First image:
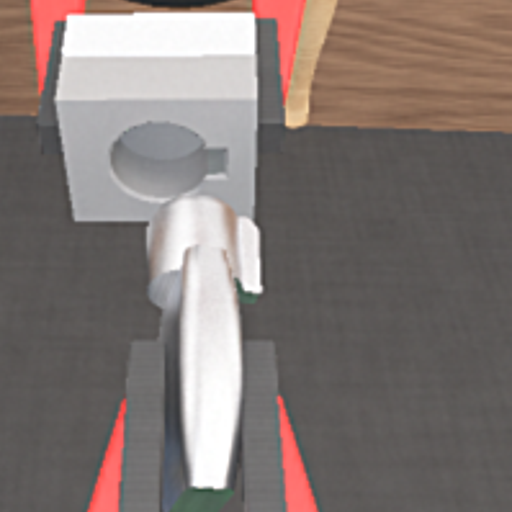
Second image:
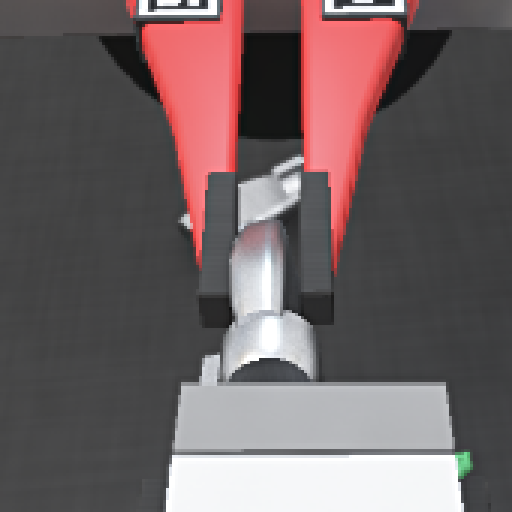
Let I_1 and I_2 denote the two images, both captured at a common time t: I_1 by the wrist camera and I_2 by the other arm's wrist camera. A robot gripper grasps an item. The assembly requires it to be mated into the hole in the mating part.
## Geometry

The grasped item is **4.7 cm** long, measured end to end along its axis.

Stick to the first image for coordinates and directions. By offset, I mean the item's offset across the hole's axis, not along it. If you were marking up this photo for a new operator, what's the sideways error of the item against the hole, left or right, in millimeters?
Right, 5.9 mm

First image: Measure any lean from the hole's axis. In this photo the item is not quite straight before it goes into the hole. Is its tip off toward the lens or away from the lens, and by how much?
Toward the lens, 11°

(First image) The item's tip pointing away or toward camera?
toward

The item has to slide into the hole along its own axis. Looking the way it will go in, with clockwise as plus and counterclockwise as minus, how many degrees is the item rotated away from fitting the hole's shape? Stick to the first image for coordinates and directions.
+14°

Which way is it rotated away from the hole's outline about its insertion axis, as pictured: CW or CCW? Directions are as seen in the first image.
CW
